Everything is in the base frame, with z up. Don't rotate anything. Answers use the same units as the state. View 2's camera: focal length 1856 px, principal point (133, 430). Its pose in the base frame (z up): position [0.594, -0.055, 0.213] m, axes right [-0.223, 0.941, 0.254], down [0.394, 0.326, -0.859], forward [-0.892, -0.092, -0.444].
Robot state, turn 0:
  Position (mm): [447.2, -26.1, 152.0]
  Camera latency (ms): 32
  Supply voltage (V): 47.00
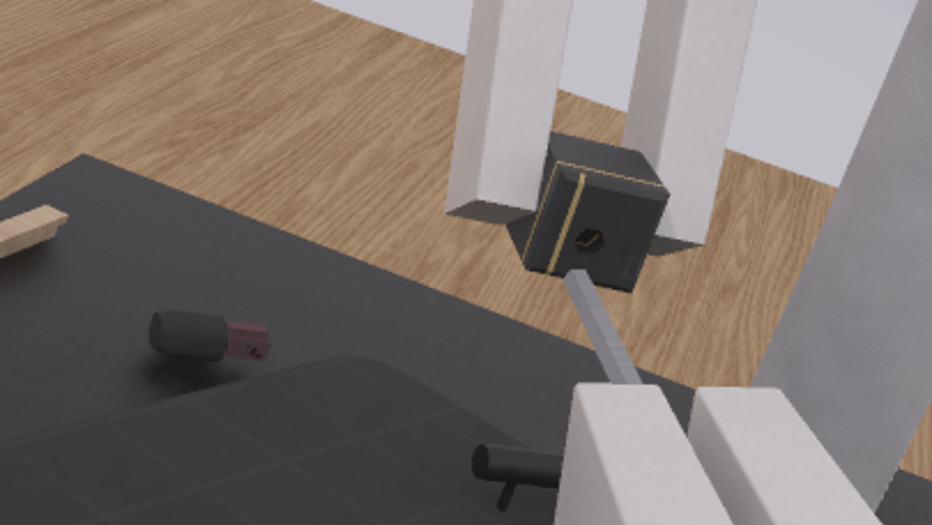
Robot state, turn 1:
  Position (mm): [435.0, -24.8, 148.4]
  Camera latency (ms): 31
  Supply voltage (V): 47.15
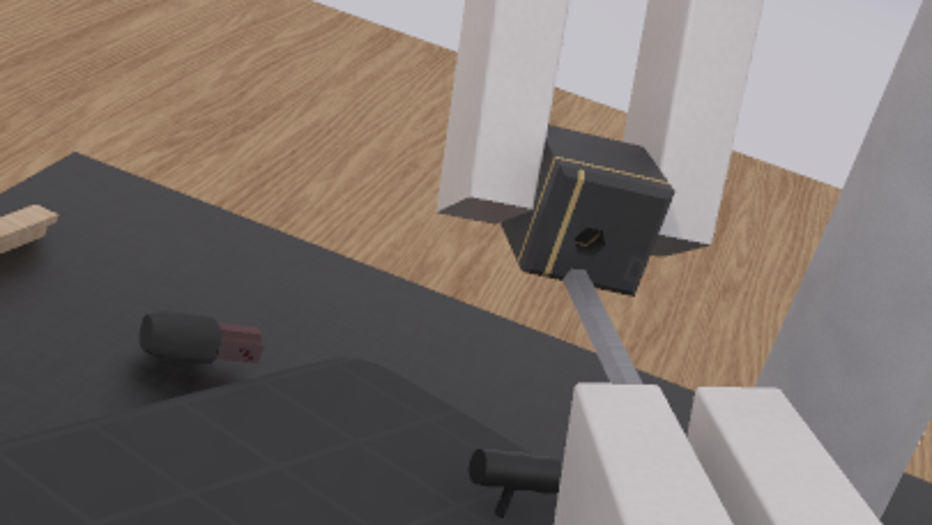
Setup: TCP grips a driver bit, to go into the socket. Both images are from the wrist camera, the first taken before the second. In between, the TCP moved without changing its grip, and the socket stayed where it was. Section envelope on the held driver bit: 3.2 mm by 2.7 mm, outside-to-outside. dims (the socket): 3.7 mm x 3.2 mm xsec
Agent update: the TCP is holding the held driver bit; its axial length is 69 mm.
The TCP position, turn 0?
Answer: [447.2, -26.1, 152.0]

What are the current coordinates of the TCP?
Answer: [435.0, -24.8, 148.4]

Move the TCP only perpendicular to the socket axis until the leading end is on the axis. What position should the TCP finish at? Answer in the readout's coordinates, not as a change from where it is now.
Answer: [434.9, -24.4, 152.5]
